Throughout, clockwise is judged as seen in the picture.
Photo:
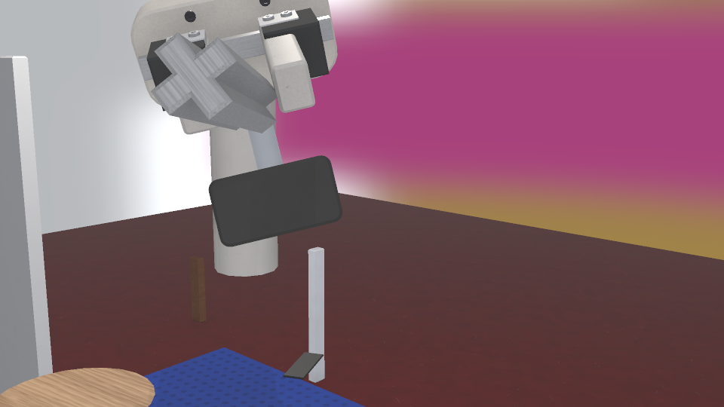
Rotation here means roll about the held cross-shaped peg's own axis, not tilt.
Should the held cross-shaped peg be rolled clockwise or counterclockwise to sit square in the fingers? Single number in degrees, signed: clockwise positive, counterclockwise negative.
25
